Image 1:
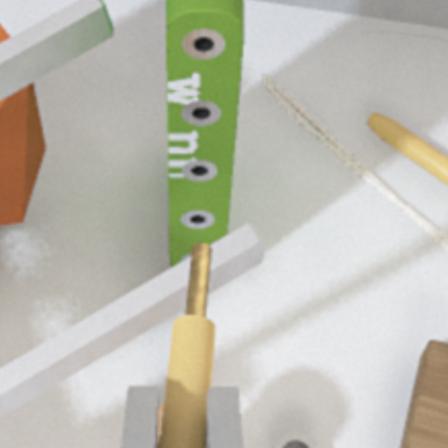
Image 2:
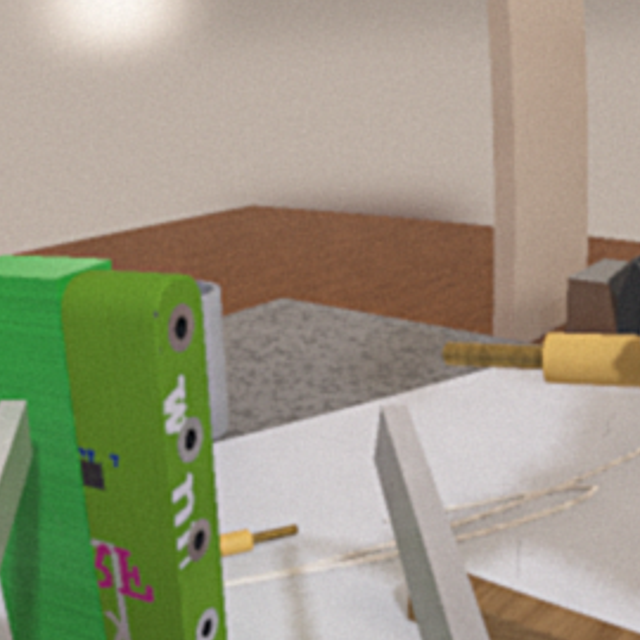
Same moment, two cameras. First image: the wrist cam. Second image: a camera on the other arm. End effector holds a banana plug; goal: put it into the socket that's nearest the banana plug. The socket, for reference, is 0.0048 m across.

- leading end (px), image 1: (202, 246)
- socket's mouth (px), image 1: (203, 44)
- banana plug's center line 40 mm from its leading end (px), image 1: (183, 436)
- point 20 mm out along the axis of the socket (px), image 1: (203, 115)
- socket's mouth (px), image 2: (181, 327)
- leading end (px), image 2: (444, 353)
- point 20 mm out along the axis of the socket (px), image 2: (273, 336)
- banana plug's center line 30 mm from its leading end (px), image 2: (620, 361)
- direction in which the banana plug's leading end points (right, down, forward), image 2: [-0.81, -0.02, 0.58]
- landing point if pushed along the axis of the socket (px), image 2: (180, 329)
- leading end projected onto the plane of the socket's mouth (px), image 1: (202, 44)
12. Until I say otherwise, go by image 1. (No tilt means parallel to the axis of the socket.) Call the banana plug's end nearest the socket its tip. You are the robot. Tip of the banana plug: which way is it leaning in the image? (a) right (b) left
a
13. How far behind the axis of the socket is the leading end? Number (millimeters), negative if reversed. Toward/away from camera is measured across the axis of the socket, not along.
0
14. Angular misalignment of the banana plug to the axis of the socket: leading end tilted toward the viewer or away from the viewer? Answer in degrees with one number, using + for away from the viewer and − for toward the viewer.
4.1
